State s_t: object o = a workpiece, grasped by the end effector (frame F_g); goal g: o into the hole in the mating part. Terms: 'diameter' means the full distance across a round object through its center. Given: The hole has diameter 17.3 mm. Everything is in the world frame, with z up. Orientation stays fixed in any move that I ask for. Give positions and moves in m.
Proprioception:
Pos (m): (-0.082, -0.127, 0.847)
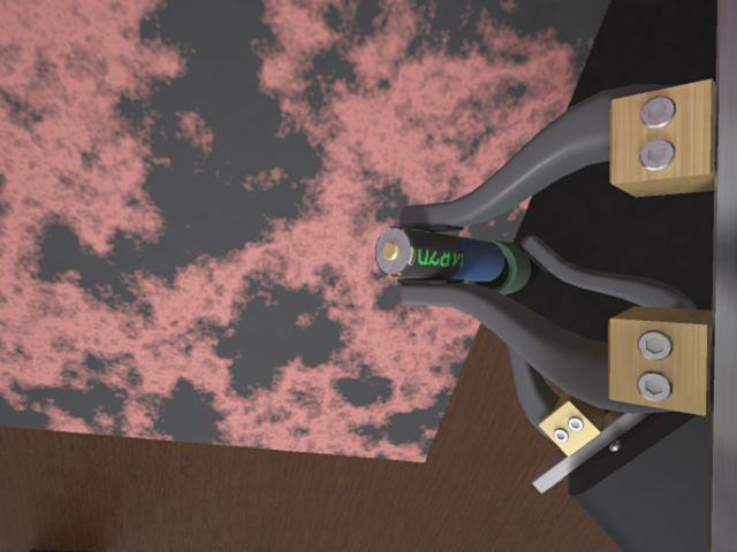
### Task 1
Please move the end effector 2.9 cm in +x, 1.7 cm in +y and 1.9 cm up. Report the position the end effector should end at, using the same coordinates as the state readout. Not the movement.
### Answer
(-0.053, -0.110, 0.866)
